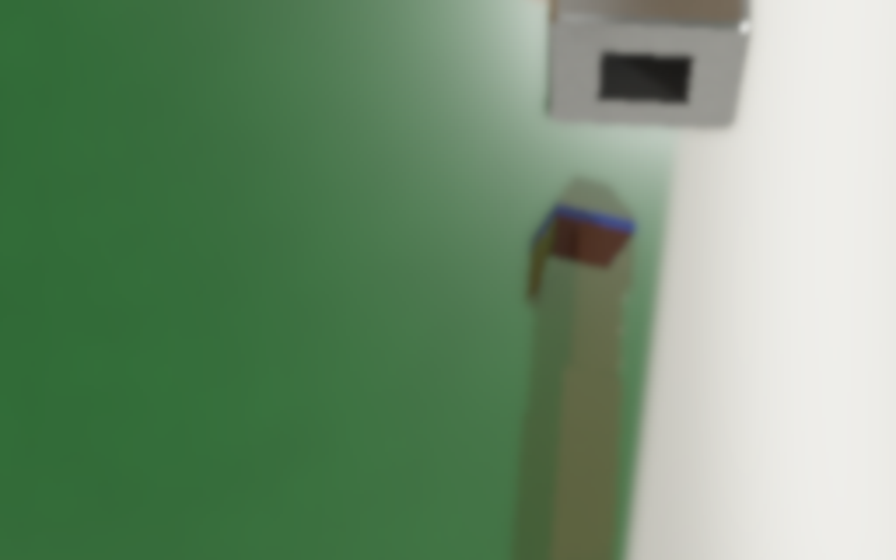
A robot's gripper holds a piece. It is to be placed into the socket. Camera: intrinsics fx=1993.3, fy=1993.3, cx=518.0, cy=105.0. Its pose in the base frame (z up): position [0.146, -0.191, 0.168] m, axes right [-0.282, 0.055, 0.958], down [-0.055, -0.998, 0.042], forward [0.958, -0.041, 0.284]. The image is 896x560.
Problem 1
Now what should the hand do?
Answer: Tilt the piece's rear end 2° away from the viewer, pivoting on its leading end. Roll it 18° anticlockwise, as seen from its rear end. Shift the piece 4 mm to the right and 3 mm toward the viewer. Then slide it straight in.
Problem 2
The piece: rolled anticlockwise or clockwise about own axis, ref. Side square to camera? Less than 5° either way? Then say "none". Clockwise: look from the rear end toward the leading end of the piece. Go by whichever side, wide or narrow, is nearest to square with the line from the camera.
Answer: Clockwise
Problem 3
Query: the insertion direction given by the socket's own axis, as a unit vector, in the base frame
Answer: [0.53, 0.83, 0.17]
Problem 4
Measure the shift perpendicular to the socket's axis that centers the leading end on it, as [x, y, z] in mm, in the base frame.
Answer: [-3.3, 1.5, 2.8]
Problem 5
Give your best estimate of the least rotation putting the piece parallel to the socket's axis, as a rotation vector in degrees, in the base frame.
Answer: [-1, 0, 2]
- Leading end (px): (585, 187)
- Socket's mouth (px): (645, 78)
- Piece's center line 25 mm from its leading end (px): (562, 535)
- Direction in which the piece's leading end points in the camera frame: [0.08, -0.83, 0.56]
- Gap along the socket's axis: 7 mm
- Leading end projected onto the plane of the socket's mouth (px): (590, 96)
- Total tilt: 2°
